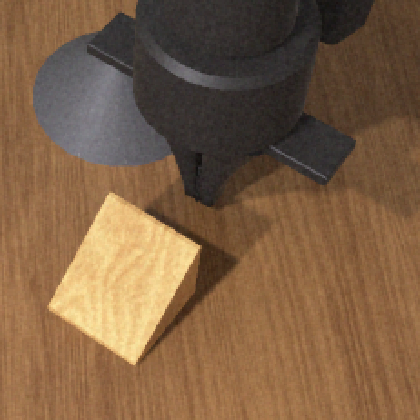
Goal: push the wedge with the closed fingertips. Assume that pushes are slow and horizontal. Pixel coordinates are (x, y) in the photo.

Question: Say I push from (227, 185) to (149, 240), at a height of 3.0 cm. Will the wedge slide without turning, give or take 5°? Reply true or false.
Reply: true
